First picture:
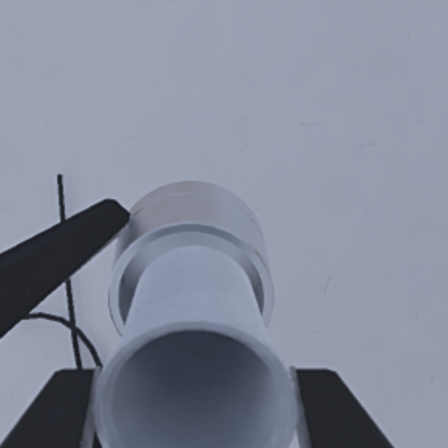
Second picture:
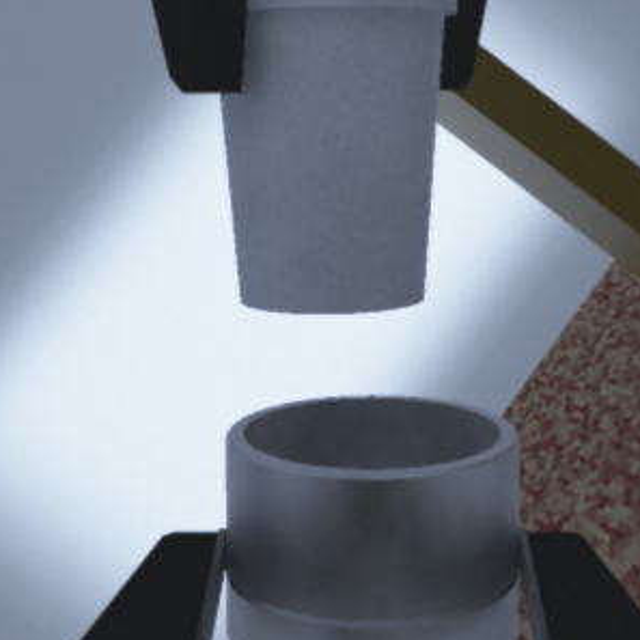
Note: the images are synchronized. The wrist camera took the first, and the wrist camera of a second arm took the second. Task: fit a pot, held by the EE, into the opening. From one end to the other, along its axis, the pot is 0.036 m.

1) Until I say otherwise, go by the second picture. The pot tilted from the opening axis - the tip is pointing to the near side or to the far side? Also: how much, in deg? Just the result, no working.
Near side, 1°

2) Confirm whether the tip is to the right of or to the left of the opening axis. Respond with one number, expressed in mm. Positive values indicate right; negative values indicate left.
-5

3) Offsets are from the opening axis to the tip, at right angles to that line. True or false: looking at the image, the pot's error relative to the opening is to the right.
False

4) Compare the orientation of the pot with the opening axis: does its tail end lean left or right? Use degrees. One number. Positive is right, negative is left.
-1

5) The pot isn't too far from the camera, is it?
Yes, it is.

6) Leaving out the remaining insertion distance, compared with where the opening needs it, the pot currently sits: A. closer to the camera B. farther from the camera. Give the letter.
B
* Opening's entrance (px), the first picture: (190, 299)
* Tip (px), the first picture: (194, 300)
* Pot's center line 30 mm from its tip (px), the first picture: (195, 390)
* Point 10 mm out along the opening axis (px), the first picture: (190, 324)
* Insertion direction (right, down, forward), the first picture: [0.02, -0.25, 0.97]
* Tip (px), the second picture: (332, 298)
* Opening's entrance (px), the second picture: (372, 430)
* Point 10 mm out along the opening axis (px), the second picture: (372, 346)
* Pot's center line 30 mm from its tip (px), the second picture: (328, 51)
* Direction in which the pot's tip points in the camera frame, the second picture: [0.01, 1.00, 0.05]
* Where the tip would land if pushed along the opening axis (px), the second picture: (332, 417)
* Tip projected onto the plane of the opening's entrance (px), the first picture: (194, 266)
